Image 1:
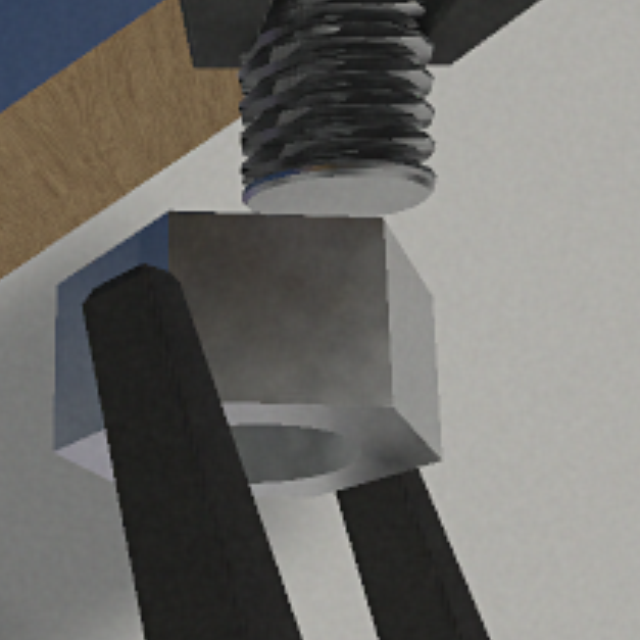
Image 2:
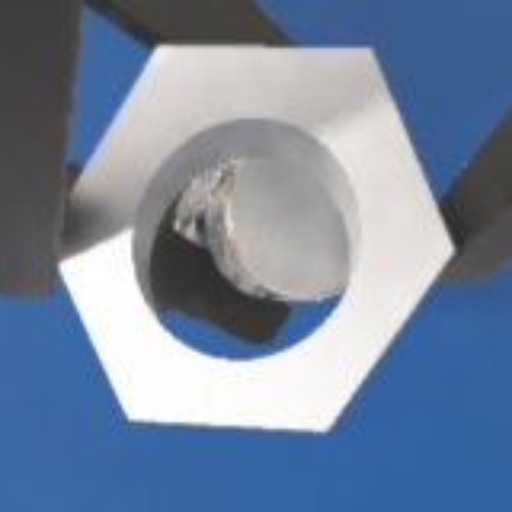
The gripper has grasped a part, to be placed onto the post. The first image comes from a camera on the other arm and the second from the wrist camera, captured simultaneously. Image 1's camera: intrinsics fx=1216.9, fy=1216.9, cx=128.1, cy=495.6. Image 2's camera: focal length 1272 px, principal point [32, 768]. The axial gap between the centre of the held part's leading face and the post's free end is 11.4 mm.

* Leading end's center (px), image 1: [246, 288]
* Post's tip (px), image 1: [337, 200]
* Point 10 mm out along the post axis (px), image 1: [339, 282]
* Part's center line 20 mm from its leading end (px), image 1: [249, 453]
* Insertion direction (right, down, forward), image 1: [-0.02, -1.00, 0.01]
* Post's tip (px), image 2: [313, 205]
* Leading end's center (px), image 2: [248, 266]
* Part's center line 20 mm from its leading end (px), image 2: [244, 243]
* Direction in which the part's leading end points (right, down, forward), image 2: [0.18, -0.25, 0.95]
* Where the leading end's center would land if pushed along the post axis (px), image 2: [232, 269]
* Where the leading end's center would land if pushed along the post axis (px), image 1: [244, 191]
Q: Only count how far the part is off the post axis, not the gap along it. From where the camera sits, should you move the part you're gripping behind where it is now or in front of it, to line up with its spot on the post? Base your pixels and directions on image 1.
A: Behind
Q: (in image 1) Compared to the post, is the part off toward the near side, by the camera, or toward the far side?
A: Toward the near side, 7 mm.
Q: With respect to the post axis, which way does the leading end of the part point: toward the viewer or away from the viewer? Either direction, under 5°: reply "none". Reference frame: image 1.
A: Away
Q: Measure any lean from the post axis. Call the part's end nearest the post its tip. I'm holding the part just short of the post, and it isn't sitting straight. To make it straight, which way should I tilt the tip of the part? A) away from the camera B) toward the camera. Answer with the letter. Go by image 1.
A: B
